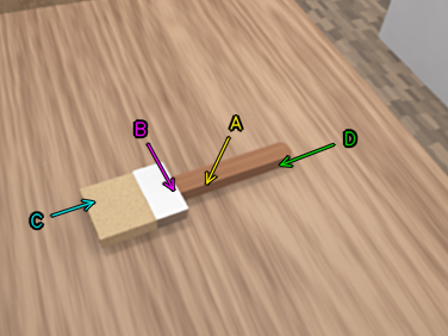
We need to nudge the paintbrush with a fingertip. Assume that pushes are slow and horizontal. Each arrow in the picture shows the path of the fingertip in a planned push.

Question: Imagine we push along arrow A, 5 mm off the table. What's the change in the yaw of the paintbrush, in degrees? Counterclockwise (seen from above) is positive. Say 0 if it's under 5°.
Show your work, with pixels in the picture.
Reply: The push goes from (228, 137) to (207, 183).
In the picture, it goes mostly down.
The center of mass is at (172, 190).
The push's line passes right of the center of mass.
Pushing down, right of the center of mass, turns it clockwise.
Answer: -13
